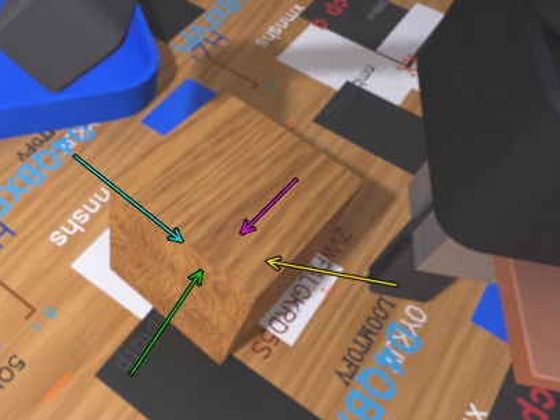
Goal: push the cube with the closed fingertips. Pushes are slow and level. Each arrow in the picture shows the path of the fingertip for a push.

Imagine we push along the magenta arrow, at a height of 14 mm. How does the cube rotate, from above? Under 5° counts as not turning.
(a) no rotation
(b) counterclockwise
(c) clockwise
a
